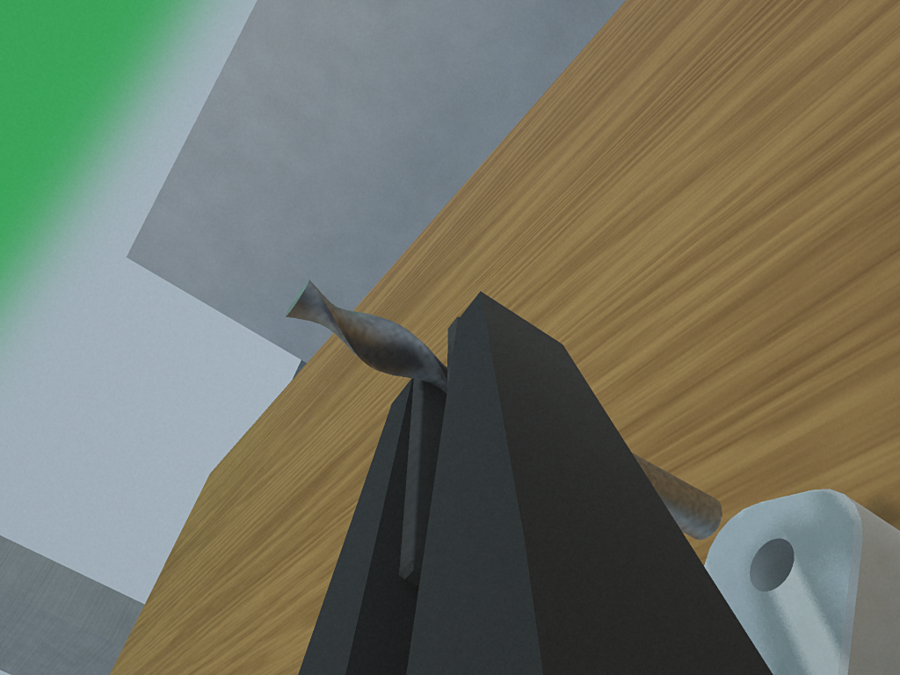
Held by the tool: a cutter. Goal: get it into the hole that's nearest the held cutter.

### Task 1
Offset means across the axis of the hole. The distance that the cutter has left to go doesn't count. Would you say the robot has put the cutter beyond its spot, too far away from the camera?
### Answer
Yes
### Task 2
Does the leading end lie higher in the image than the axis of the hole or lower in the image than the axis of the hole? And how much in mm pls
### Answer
1 mm higher
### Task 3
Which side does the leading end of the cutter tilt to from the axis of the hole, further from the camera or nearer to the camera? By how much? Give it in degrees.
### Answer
2° further
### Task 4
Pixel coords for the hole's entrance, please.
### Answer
x=771, y=564
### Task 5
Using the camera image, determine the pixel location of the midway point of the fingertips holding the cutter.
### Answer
x=475, y=367
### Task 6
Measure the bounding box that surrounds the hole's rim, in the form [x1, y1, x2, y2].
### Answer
[749, 538, 794, 591]
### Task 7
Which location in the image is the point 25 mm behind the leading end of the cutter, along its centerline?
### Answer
x=546, y=432
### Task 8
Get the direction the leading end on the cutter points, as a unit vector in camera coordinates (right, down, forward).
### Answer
[0.84, 0.46, 0.29]
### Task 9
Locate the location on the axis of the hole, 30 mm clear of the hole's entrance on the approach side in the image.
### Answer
x=584, y=449
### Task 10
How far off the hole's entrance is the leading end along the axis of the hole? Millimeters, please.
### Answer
10 mm
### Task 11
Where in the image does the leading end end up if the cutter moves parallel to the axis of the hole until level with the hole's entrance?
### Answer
x=767, y=556
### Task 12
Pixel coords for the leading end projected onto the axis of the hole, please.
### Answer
x=712, y=528
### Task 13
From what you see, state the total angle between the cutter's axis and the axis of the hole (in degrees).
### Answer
3
